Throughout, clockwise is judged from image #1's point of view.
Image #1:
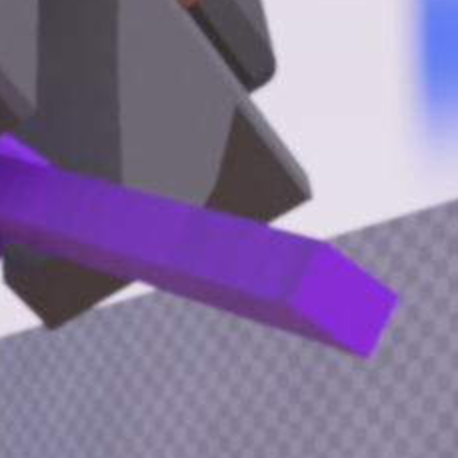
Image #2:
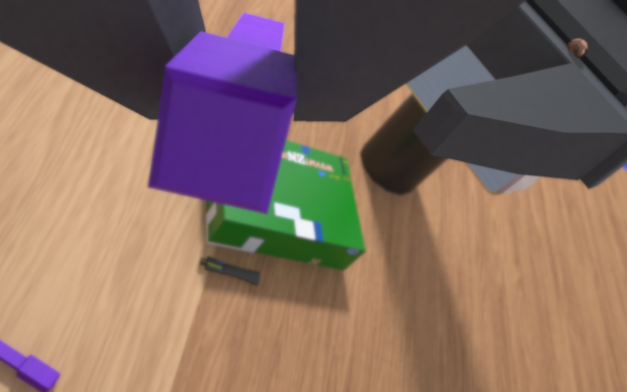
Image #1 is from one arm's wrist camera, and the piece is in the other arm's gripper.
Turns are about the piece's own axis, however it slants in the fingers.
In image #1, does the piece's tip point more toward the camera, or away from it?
Toward
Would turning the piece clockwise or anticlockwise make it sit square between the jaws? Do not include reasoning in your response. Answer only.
Clockwise
